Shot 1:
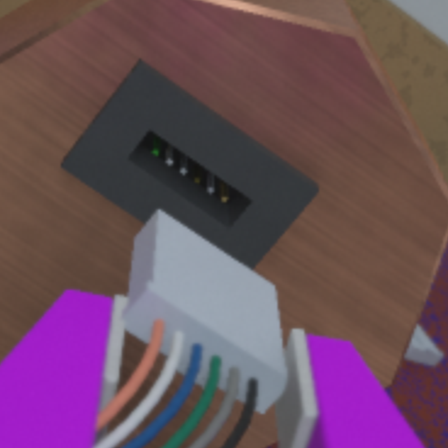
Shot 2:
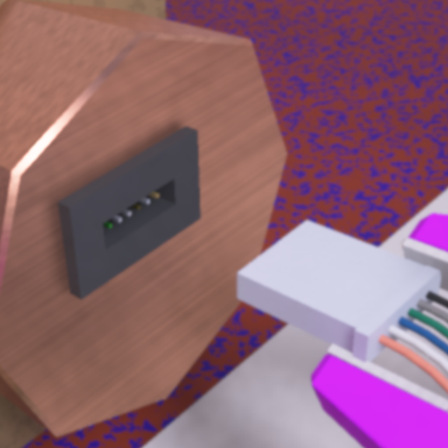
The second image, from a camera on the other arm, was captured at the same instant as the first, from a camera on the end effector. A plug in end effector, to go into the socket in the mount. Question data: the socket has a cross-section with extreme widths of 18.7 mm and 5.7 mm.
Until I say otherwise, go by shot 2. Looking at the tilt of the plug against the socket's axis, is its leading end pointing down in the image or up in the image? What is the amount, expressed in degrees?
0°
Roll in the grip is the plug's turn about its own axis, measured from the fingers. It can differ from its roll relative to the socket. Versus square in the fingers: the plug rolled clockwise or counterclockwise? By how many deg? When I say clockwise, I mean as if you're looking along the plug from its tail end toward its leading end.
Clockwise, 24°
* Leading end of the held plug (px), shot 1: (205, 261)
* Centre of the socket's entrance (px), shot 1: (190, 180)
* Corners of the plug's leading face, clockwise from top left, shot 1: (158, 207), (274, 284), (250, 312), (134, 236)
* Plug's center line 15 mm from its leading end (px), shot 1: (206, 320)
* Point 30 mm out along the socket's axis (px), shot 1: (187, 274)
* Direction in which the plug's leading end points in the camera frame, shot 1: [-0.02, -0.23, 0.97]
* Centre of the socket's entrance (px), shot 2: (140, 213)
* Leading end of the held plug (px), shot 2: (271, 257)
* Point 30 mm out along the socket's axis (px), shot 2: (282, 277)
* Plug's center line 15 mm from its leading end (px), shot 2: (357, 295)
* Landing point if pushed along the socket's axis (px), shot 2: (146, 203)
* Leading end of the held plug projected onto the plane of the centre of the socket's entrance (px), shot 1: (205, 179)
